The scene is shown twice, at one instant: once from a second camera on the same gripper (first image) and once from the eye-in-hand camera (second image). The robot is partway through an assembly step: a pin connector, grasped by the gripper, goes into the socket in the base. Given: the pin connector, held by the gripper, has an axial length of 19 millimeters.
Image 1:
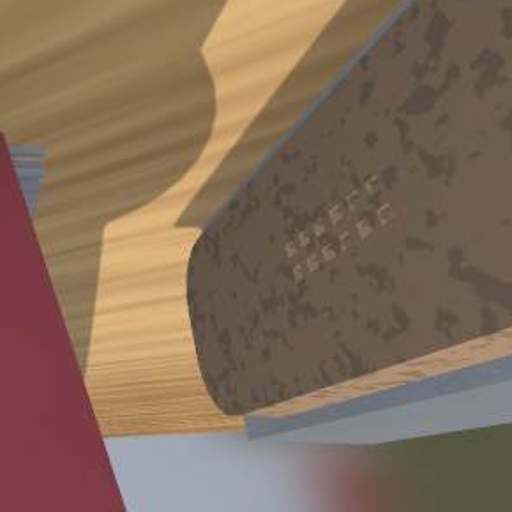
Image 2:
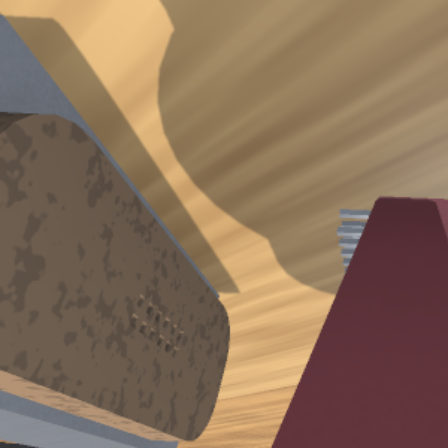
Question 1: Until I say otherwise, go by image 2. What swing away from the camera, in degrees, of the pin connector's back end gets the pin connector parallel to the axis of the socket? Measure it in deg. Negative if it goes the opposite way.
0
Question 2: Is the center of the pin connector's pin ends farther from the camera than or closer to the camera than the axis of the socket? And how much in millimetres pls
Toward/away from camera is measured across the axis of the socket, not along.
7.3 mm closer
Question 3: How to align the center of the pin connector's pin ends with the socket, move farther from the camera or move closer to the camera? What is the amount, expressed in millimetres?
7.3 mm farther
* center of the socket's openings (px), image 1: [332, 234]
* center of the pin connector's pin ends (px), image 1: [36, 194]
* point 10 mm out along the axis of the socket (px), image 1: [252, 231]
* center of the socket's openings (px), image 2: [159, 329]
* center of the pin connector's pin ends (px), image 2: [343, 248]
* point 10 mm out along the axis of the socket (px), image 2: [213, 330]
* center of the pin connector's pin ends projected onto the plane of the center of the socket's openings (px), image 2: [149, 240]
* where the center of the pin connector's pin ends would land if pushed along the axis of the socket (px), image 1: [257, 203]
